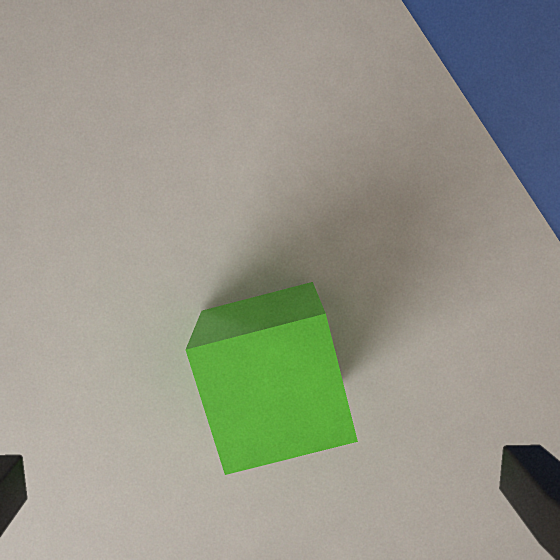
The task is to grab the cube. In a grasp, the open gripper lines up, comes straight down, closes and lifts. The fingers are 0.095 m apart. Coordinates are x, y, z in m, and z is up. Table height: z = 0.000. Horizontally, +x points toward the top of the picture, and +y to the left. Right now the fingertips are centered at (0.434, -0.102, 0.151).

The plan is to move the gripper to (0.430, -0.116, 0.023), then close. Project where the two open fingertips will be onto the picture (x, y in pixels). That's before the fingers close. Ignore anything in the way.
(186, 315) and (405, 312)

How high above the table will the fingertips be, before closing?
0.023 m

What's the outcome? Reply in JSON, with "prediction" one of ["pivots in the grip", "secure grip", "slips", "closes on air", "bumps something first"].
{"prediction": "secure grip"}

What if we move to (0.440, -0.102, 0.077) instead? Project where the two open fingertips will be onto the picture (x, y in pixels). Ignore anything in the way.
(120, 334) and (407, 331)
